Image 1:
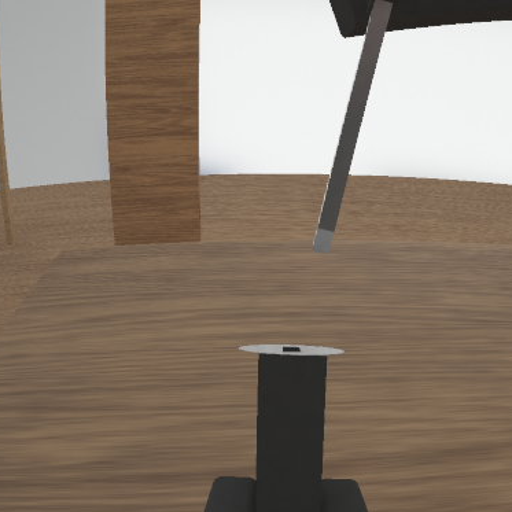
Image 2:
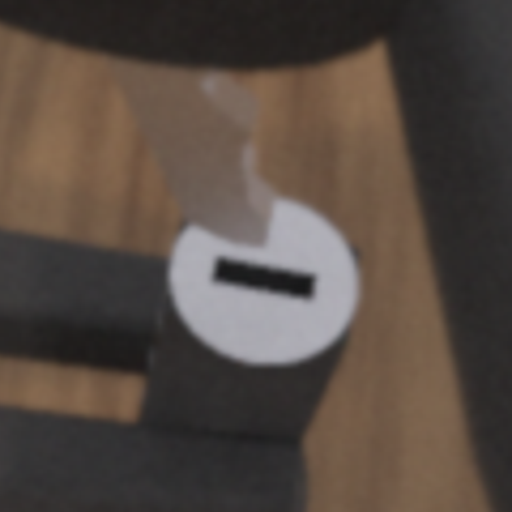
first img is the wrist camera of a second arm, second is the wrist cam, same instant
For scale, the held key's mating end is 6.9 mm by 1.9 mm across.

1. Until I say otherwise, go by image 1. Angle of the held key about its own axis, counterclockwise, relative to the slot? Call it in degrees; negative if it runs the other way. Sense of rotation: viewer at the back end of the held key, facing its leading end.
-2

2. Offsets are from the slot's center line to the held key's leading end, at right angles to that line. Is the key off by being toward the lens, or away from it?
Toward the lens, 1.9 mm.

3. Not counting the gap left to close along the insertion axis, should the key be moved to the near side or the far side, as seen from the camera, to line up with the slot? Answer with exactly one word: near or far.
far

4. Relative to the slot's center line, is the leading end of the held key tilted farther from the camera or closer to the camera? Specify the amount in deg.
Farther, 13 degrees

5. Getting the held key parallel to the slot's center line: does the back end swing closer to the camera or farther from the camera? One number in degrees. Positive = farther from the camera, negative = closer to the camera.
13

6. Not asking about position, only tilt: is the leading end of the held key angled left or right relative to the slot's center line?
Left
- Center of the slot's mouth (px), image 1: (291, 349)
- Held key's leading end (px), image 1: (319, 250)
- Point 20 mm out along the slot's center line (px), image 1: (298, 187)
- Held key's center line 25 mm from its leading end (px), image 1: (371, 47)
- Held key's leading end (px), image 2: (251, 232)
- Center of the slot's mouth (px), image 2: (264, 278)
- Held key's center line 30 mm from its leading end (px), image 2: (169, 36)
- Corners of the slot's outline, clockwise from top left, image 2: (215, 255), (317, 274), (313, 302), (210, 282)
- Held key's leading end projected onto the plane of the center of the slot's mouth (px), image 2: (228, 308)
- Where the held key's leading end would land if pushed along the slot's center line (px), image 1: (315, 352)
